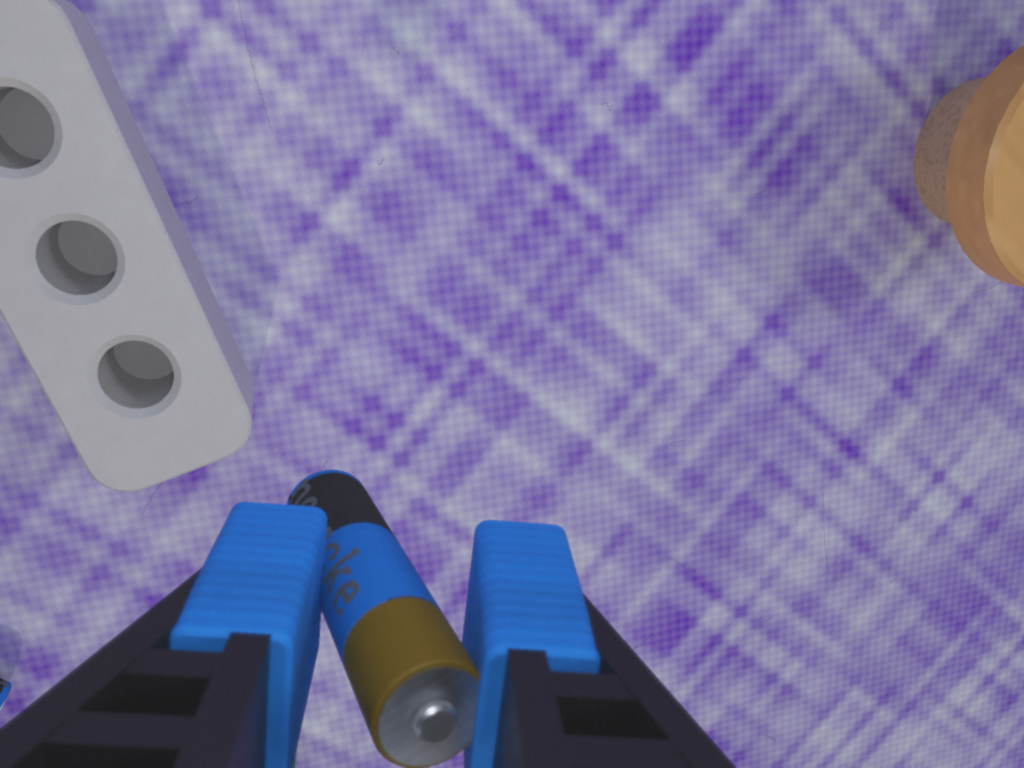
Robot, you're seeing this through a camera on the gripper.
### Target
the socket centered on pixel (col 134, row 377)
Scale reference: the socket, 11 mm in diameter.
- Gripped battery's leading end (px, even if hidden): (326, 507)
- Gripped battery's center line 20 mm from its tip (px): (364, 582)
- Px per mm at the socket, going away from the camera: 6.2
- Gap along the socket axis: 3.5 cm
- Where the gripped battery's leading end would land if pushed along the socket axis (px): (315, 412)

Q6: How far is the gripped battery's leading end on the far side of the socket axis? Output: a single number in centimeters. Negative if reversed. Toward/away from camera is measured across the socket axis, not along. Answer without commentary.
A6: 0.2

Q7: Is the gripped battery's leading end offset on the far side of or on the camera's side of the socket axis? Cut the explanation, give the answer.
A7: Far side

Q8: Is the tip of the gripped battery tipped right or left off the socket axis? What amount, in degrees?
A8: 8° left

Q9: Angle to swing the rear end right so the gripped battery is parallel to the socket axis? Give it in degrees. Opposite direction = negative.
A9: -8

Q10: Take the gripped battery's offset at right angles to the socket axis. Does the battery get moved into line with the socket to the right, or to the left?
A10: left

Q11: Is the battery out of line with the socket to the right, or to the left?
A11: right

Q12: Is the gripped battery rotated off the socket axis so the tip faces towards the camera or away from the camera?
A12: Away
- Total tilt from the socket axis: 9°
